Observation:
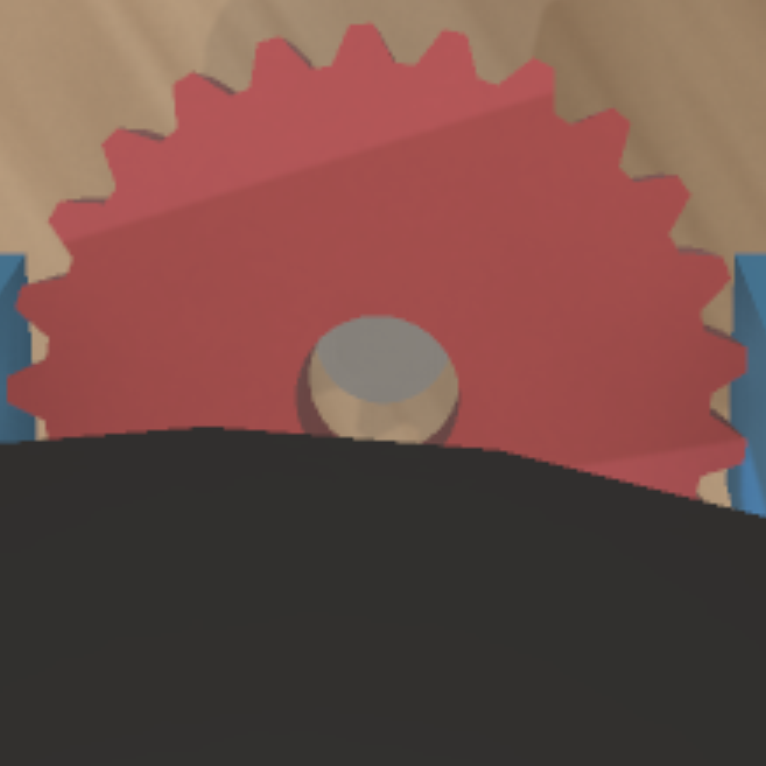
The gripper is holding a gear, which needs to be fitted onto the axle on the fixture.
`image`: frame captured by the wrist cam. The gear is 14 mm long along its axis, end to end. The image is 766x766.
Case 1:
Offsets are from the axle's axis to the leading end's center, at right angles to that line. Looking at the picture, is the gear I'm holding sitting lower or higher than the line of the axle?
lower

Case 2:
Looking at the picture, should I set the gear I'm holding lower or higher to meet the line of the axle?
higher

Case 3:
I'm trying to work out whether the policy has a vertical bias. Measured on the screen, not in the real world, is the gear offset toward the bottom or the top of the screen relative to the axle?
Bottom

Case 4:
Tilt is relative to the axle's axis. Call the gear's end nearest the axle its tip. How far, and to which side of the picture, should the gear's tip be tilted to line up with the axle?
3° to the left
